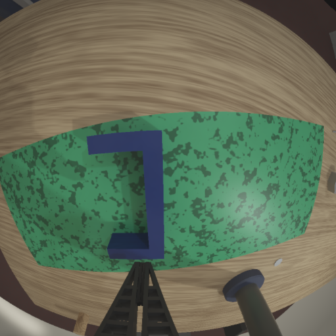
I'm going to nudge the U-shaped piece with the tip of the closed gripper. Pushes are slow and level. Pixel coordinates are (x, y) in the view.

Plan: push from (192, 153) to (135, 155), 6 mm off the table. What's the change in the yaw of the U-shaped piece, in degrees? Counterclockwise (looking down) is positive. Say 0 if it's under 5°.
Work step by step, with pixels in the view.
In the view, it goes mostly left.
The center of mass is at (141, 200). Projected to the push's height, it's at (142, 196).
The push's line passes above the center of mass.
Pushing left, above the center of mass, turns it counterclockwise.
Answer: 21
